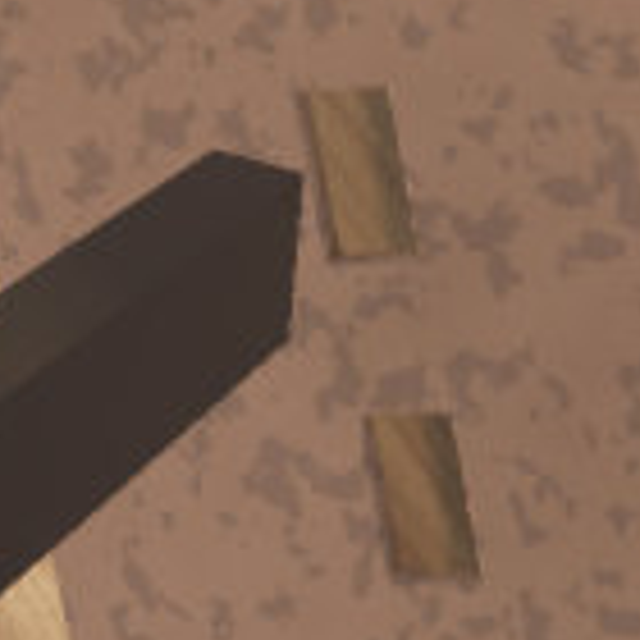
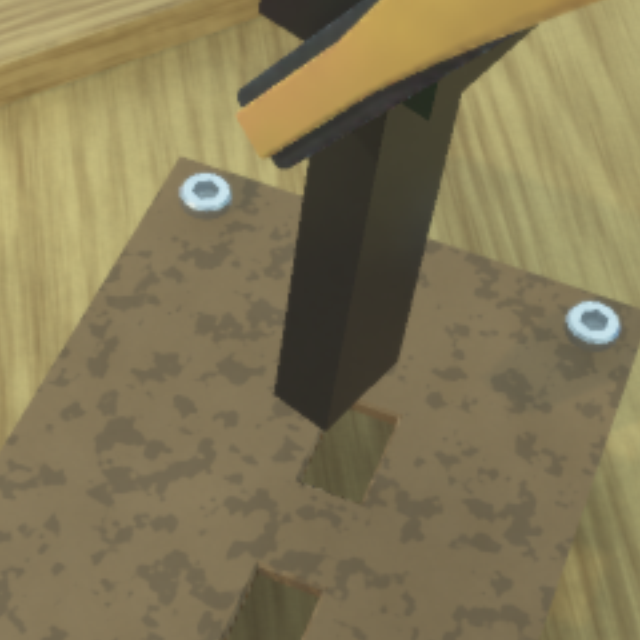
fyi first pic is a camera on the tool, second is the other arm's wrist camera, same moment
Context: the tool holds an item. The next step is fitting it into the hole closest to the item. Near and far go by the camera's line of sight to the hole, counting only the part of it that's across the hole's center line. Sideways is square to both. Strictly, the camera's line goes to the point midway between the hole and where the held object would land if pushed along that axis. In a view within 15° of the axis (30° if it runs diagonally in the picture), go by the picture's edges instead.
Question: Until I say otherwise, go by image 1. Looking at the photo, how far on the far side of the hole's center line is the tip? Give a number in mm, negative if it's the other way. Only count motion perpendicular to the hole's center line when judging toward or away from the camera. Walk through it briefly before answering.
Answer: Image 1: tip at [251, 244], hole at [357, 175]
Image 2: tip at [336, 377], hole at [349, 447]
Let g be the gap along the axis, d the offset away from image 1's camera, and s the offset downward in image 1
s ≈ -0.1 mm
In image 1 it looks 8.2 mm out along the axis: 0.51 g + 0.86 d = 8.2
In image 2 it looks 6.5 mm out along the axis: 0.59 g - 0.21 d - 0.78 s = 6.5
Solving: g = 11.8 mm, d = 2.5 mm
Answer: 2.5
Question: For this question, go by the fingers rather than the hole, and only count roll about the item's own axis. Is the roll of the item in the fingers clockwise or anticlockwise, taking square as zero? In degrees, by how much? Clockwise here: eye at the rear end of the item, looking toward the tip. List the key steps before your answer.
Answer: Across its tip, its midline runs from [207, 231] to [296, 257]
Square in the fingers, that would run from [208, 224] to [295, 264]
So it's rolled about 9° anticlockwise
Answer: Anticlockwise, 9°
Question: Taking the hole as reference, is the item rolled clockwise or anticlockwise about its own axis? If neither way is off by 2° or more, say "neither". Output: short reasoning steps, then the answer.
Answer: Across its tip, its midline runs from [207, 231] to [296, 257]
Matched to the hole, that would run from [208, 245] to [295, 242]
So it's rolled about 18° clockwise
Answer: Clockwise
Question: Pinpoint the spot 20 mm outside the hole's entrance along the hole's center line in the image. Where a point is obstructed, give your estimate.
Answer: [220, 265]
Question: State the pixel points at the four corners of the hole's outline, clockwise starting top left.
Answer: [297, 95], [384, 88], [417, 258], [329, 260]
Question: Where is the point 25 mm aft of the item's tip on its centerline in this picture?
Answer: [58, 393]
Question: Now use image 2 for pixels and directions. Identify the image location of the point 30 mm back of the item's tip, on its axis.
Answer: [376, 174]
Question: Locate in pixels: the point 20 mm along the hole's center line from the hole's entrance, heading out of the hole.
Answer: [372, 325]
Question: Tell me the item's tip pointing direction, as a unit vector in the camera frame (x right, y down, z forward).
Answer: [-0.07, 0.59, 0.80]
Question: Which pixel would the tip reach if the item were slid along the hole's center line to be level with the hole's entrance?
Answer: [325, 447]
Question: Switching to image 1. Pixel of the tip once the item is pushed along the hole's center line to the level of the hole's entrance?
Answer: [329, 192]
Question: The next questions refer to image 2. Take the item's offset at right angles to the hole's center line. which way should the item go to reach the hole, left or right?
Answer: right
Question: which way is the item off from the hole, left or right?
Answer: left
